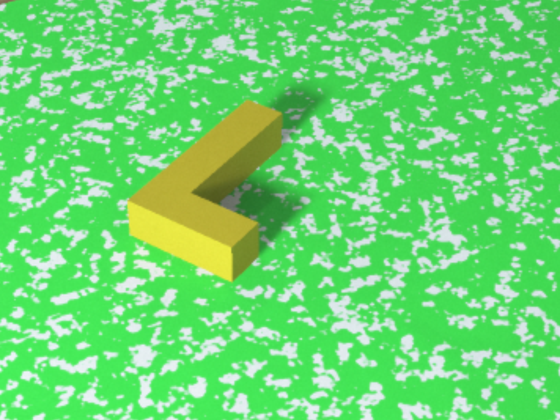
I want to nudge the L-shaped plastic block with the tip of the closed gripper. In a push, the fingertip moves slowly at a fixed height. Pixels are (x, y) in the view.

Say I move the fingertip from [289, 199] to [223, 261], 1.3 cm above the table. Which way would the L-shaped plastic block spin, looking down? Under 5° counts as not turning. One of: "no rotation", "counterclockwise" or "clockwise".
clockwise
